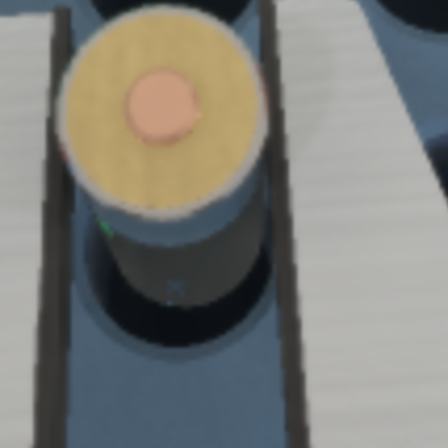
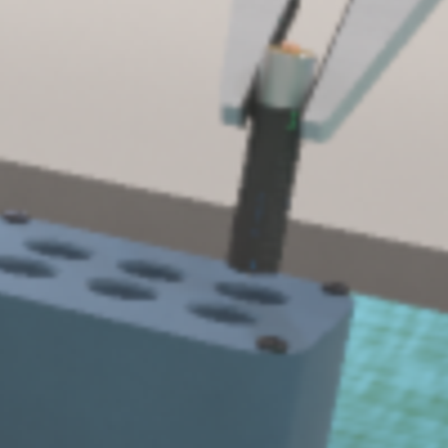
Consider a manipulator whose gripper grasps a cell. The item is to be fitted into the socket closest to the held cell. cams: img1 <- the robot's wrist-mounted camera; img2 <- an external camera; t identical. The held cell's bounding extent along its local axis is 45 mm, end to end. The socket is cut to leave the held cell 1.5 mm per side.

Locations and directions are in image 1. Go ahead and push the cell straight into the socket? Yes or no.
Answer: Yes. It's lined up and straight, so push it straight in.
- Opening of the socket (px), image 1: (179, 243)
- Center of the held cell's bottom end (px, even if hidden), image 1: (186, 225)
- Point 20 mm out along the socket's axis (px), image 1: (168, 204)
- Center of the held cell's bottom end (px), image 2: (251, 269)
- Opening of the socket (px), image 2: (251, 293)
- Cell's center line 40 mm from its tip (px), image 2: (287, 70)
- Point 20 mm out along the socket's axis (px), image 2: (269, 195)
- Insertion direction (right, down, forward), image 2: [-0.13, 0.96, 0.25]
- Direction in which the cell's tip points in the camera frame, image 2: [-0.12, 0.96, 0.25]
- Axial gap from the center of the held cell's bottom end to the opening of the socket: 4.8 mm
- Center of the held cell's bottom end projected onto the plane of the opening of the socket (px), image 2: (247, 292)
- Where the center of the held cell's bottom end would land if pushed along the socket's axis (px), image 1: (188, 234)
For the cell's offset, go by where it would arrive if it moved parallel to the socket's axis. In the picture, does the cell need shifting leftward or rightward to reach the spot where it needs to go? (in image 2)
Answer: It needs shifting rightward.
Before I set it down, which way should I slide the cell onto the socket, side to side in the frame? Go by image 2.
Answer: Right
